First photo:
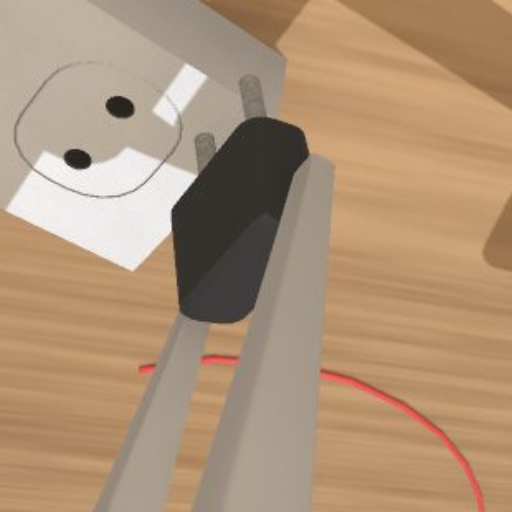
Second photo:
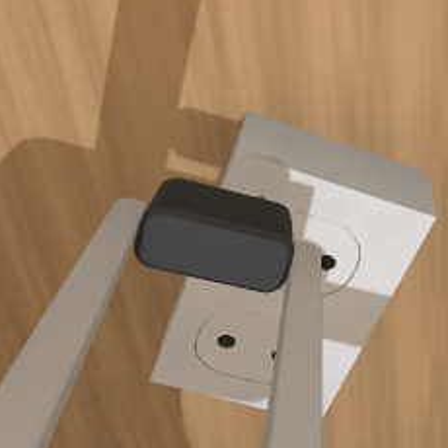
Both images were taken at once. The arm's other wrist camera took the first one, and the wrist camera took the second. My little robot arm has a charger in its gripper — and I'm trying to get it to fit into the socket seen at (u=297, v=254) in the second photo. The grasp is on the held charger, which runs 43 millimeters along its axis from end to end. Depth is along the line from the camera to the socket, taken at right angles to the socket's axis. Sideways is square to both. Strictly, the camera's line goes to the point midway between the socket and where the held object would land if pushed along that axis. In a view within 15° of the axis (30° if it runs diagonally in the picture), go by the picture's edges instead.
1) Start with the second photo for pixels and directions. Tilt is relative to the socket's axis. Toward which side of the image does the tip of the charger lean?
Left

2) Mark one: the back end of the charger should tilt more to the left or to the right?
left

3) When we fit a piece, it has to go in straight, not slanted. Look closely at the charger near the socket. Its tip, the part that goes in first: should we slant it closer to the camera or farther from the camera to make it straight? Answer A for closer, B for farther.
A

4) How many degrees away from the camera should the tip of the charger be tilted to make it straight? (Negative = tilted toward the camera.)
-17°

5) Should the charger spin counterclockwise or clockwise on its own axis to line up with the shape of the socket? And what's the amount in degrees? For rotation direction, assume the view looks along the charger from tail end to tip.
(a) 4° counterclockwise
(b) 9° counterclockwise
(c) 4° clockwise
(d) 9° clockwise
c

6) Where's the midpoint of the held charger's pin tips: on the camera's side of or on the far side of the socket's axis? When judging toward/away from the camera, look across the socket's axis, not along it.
camera's side

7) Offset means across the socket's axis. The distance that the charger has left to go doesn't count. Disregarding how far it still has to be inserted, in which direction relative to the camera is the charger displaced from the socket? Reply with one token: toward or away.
toward
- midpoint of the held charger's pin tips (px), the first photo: (226, 109)
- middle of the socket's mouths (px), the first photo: (98, 134)
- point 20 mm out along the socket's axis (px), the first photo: (72, 193)
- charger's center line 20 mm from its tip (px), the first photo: (237, 180)
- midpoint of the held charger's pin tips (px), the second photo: (227, 194)
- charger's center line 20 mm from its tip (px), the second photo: (222, 218)
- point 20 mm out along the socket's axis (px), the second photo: (293, 299)
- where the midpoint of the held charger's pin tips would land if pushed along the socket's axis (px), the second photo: (230, 185)
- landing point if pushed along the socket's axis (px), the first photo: (228, 97)
